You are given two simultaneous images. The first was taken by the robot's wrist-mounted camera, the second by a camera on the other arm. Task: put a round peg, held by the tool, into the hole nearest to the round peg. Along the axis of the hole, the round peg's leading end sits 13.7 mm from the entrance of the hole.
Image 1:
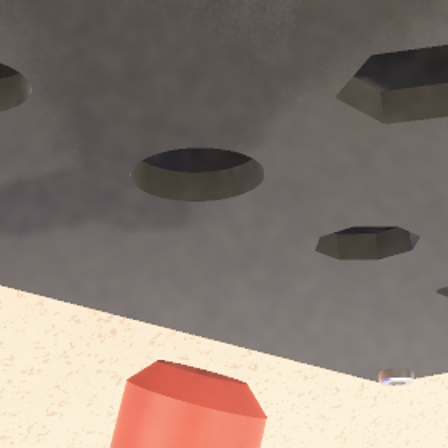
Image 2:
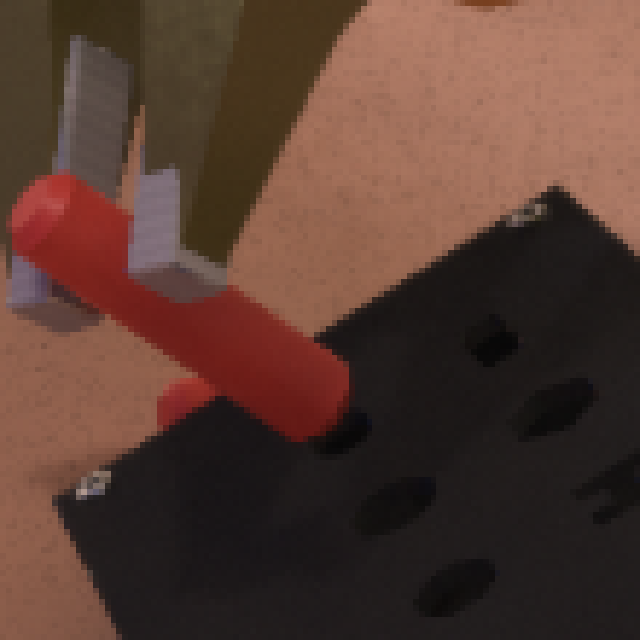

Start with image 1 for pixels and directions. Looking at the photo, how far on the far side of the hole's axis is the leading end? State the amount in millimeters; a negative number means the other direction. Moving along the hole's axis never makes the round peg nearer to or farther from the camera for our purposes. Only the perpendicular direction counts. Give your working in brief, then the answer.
Image 1: leading end at [202, 371], hole at [197, 176]
Image 2: leading end at [330, 409], hole at [394, 506]
Let g be the gap along the axis, d the offset away from image 1's camera, and s the offset to the right in image 1
s ≈ 0.1 mm
In image 1 it looks 12.9 mm out along the axis: 0.92 g + 0.4 d = 12.9
In image 2 it looks 11.7 mm out along the axis: 0.88 g - 0.36 d - 0.31 s = 11.7
Solving: g = 13.7 mm, d = 0.8 mm
Answer: +0.8

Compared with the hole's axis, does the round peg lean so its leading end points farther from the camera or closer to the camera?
Closer

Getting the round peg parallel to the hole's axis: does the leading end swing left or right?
Left
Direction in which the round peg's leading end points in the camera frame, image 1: [0.24, -0.94, 0.22]
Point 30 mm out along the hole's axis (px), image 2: [256, 279]
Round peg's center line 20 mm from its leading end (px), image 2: [180, 307]
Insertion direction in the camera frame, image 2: [0.53, 0.75, 0.39]
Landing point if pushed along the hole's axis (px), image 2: [391, 511]
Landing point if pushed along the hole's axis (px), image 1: [198, 180]
